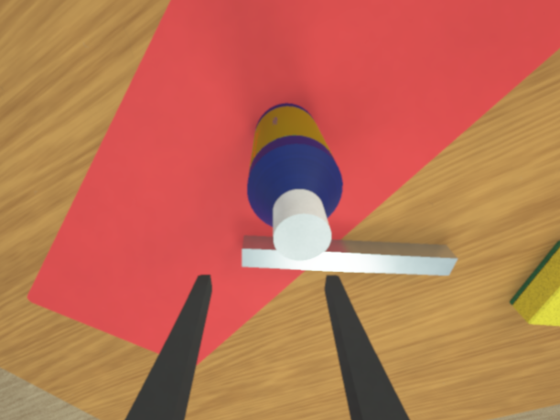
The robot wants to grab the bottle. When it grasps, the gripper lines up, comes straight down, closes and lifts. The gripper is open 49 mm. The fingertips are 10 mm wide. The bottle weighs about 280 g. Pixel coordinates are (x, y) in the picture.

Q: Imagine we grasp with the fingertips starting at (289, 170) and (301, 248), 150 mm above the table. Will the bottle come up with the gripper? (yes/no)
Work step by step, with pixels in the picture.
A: Way in: clear.
The fingers overlap it by 21 mm from their tips.
Width at the pads: 27 mm
Once gripped, the pads press on it head-on.
Weight: about 280 g
Center of mass: (290, 163), 1 mm horizontally from the middle of where it's gripped
The pads can hold that.
Answer: yes
